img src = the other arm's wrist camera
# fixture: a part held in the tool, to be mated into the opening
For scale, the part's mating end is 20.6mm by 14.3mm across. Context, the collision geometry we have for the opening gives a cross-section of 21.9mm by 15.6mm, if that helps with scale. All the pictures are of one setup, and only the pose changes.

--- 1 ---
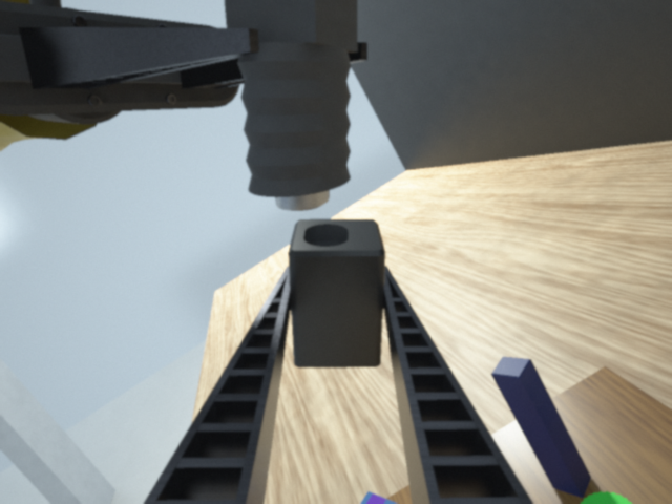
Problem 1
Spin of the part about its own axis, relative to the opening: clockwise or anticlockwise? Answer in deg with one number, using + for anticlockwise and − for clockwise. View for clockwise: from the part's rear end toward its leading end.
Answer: -21

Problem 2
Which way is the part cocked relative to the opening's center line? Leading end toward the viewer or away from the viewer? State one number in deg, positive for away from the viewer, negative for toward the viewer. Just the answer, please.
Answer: -3

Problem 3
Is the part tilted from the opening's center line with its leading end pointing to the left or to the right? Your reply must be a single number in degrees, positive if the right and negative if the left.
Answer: 0

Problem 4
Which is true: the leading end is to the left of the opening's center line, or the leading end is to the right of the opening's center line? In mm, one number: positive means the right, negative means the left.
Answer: -7.4

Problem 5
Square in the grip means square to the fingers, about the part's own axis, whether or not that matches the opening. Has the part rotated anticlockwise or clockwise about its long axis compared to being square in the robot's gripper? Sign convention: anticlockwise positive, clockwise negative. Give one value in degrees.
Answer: 20
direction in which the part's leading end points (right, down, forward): [0.01, 0.94, 0.34]

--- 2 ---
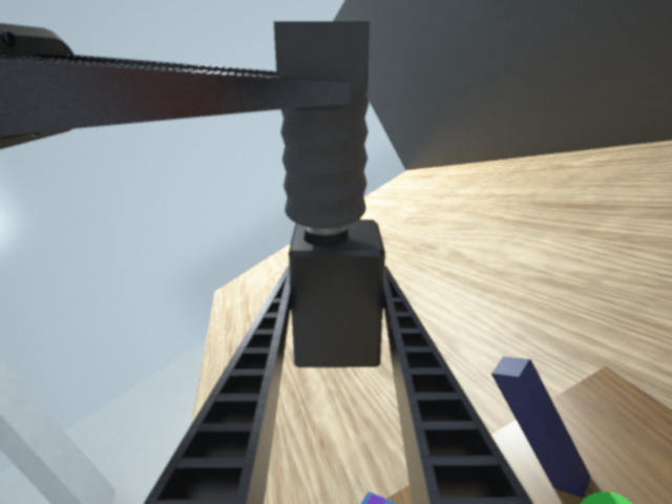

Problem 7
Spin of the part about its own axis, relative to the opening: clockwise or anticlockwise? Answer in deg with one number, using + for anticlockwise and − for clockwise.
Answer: 0

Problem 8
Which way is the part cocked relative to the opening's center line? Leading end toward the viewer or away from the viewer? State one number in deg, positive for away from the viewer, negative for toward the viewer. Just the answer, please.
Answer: 0

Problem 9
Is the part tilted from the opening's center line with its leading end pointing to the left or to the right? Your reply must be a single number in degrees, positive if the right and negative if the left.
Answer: 0

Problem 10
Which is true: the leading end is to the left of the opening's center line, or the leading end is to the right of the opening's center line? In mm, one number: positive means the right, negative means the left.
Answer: 0.0

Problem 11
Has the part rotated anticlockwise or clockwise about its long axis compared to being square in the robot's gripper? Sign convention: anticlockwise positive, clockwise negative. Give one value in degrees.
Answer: 0
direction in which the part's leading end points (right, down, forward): [0.00, 0.92, 0.39]

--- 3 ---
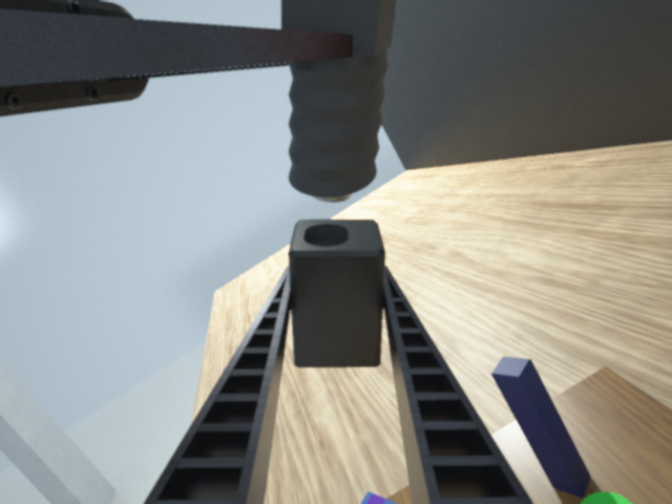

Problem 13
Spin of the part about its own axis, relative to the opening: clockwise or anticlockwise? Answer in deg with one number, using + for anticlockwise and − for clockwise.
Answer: -14

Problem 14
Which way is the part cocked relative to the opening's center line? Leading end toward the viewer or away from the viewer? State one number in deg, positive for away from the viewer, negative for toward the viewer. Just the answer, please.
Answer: 7

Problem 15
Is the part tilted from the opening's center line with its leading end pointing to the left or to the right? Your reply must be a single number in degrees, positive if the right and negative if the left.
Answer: -3

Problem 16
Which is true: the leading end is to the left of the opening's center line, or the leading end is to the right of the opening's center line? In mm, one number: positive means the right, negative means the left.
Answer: 2.5

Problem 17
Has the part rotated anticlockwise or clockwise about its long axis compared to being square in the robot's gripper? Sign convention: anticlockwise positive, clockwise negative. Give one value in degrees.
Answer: 0
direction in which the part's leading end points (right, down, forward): [-0.06, 0.86, 0.50]

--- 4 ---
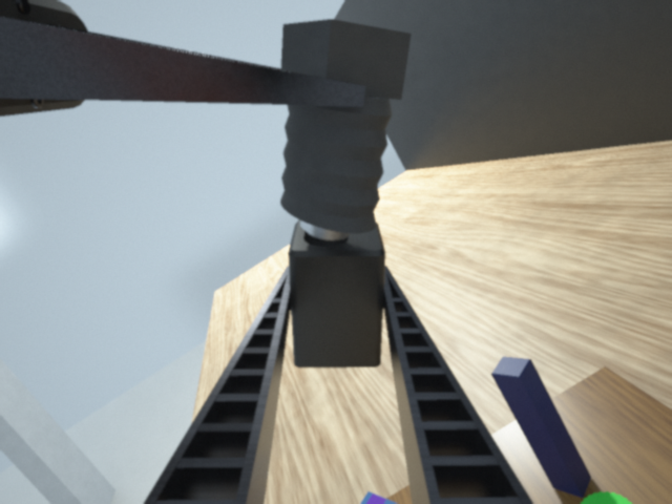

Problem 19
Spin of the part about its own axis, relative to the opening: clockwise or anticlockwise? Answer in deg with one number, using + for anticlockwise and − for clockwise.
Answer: 28

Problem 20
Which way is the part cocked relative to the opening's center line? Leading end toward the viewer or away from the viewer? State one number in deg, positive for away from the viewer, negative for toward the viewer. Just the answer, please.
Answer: -2

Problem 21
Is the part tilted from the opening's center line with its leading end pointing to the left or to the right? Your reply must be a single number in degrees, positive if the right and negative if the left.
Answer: -6

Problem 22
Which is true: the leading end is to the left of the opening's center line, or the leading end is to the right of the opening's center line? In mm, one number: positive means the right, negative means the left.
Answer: -0.6

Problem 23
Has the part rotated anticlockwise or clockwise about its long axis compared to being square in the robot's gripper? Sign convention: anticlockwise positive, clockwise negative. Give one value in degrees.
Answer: 30
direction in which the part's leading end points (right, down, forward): [-0.10, 0.93, 0.36]

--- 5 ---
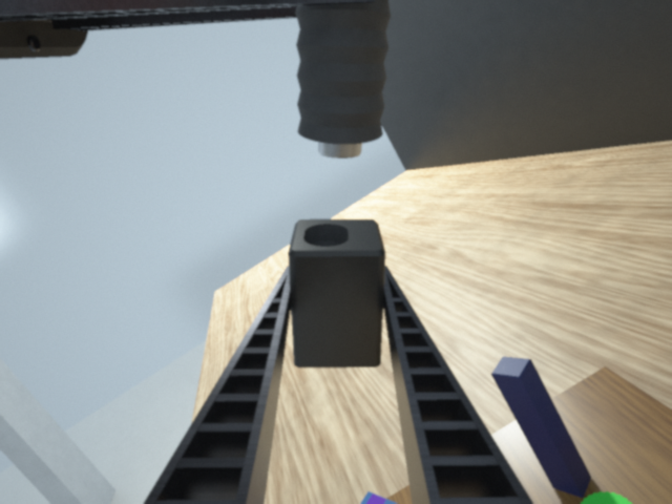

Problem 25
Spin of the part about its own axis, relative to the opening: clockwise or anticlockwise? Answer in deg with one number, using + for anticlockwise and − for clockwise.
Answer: 0

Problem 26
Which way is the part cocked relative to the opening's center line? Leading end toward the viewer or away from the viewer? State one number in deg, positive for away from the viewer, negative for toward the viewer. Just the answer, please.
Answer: 2

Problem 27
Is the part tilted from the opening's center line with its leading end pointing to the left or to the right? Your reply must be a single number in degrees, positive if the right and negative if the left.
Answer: -2

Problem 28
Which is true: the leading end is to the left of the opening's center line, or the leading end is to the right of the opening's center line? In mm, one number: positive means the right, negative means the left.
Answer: 4.8
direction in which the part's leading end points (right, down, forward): [-0.03, 0.91, 0.42]

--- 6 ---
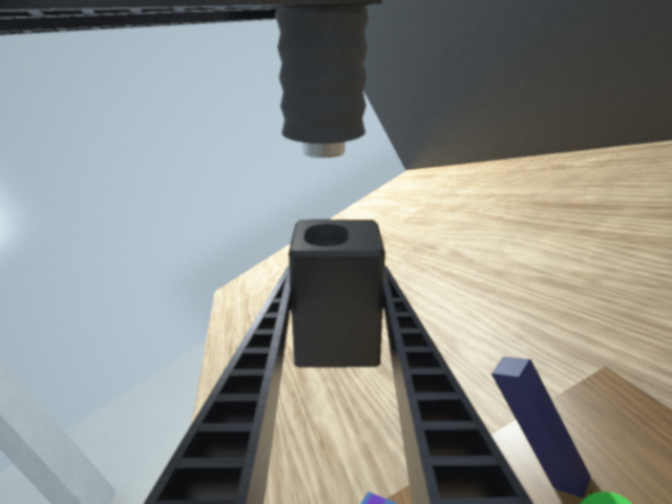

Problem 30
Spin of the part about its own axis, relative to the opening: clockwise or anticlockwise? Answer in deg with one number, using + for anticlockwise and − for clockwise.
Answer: 0

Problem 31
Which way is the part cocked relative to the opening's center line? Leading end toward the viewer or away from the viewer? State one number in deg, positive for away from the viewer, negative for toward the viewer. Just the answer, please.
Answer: 1

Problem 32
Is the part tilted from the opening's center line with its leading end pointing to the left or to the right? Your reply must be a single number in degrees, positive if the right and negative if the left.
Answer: 0

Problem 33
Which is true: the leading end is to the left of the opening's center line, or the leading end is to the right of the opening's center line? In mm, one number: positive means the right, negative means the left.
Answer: -0.3

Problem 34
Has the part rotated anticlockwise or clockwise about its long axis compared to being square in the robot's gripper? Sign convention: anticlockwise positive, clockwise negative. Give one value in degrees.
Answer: -26
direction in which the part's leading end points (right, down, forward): [0.00, 0.91, 0.41]

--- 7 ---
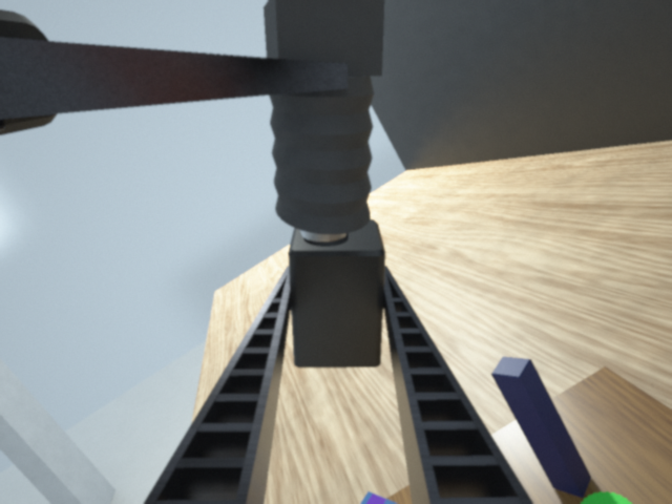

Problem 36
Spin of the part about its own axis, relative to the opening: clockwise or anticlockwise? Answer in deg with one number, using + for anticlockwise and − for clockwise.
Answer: 13

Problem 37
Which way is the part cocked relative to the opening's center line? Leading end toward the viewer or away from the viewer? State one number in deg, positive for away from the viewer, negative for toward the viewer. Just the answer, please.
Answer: 0

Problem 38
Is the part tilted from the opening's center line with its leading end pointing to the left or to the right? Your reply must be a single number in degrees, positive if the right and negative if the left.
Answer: 0

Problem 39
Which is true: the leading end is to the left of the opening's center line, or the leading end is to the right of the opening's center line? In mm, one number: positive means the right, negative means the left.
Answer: -1.3

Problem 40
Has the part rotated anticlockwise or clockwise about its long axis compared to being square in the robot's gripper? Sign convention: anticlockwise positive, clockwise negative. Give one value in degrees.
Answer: 14
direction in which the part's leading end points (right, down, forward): [0.00, 0.92, 0.39]

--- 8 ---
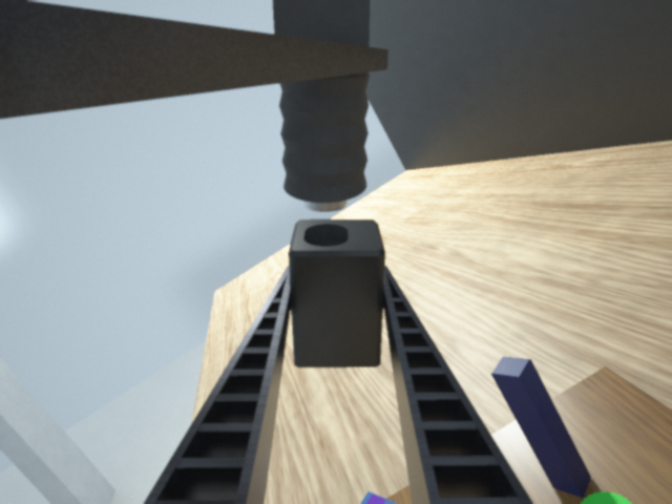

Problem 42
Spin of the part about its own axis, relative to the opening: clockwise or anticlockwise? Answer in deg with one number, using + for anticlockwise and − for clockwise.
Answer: 0

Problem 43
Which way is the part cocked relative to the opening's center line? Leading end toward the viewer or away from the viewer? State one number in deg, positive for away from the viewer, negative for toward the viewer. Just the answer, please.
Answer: 0

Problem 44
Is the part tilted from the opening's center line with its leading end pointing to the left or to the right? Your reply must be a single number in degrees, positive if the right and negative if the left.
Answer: 0

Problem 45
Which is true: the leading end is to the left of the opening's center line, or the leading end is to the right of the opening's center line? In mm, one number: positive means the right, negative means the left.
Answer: 0.0

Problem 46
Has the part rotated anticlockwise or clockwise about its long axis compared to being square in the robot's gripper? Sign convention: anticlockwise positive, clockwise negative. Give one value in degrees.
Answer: -31
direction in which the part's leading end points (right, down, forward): [0.00, 0.92, 0.39]
